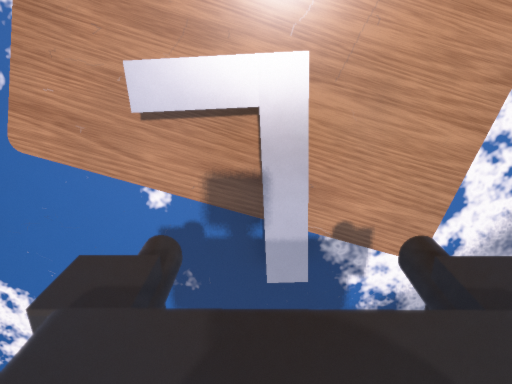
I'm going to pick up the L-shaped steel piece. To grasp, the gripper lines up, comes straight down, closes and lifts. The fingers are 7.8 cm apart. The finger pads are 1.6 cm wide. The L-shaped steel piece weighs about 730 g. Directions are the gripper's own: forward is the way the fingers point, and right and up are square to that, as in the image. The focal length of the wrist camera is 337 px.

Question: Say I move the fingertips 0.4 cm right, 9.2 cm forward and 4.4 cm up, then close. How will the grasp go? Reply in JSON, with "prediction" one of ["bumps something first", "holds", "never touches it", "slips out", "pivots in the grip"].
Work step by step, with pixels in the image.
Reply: Open fingertips: (218, 104) and (354, 104)
Their height above the table: -0.3 cm
Way in: a finger hits the L-shaped steel piece at (200, 95).
Answer: {"prediction": "bumps something first"}

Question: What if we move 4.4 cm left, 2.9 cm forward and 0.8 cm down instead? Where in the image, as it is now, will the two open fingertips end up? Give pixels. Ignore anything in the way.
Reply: (102, 235) and (272, 235)

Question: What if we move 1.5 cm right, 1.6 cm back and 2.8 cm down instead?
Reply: (221, 346) and (445, 348)

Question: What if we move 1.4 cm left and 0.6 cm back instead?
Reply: (140, 261) and (364, 261)

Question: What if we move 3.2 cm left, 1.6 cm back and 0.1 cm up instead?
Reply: (73, 274) and (316, 275)
